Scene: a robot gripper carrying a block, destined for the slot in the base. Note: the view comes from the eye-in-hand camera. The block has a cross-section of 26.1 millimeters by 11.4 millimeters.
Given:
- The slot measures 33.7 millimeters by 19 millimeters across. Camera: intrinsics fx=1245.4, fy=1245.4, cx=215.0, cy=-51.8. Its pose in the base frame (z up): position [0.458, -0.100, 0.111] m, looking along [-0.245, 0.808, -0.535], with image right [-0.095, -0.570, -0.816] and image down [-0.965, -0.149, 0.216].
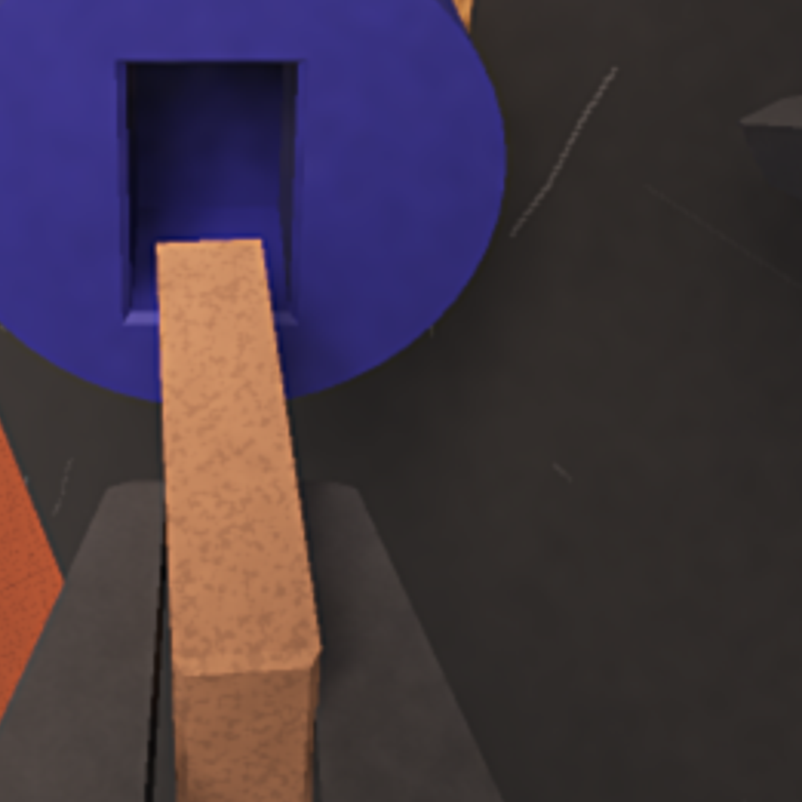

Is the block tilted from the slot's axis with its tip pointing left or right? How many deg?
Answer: 3 deg left
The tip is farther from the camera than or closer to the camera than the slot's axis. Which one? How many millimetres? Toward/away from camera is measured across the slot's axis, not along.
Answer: 14.8 mm farther
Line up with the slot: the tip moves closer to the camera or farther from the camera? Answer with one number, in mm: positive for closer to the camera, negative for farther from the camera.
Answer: 14.8
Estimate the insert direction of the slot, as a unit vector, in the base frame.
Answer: [0.15, 0.81, -0.57]
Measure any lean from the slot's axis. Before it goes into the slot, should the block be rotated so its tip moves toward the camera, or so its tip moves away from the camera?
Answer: It should be rotated so its tip moves away from the camera.
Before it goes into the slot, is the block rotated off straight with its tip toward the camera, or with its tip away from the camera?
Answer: It's rotated with its tip toward the camera.
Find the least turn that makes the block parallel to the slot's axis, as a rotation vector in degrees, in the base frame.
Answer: [-3, 3, 4]
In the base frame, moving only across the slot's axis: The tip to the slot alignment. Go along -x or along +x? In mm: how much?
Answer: 14.6 mm +x
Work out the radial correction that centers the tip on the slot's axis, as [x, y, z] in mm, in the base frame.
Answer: [14.6, -2.7, -0.1]
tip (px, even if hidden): (209, 323)
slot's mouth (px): (211, 198)
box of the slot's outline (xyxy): [124, 67, 299, 317]
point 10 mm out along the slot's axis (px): (212, 251)
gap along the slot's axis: 3.6 mm
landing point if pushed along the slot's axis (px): (208, 303)
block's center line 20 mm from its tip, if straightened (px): (210, 454)
